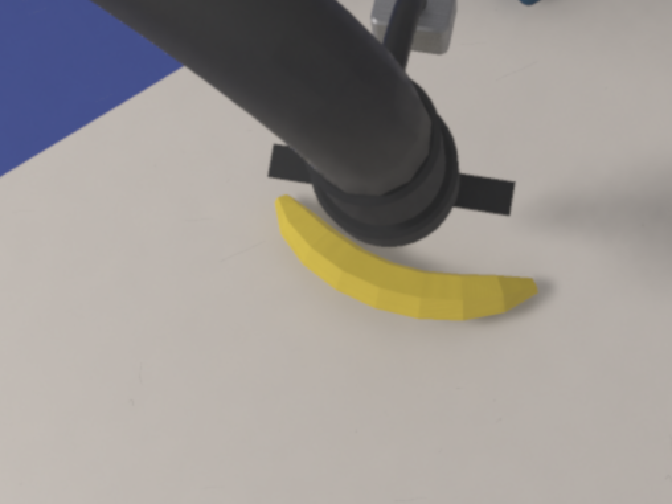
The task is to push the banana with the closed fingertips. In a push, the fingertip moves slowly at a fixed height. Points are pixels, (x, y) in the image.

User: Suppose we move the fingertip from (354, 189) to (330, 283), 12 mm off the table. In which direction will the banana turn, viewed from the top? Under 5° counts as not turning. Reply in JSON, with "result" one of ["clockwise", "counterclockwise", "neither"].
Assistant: {"result": "counterclockwise"}

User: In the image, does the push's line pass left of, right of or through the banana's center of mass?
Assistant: Left of it

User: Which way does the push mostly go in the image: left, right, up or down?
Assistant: down
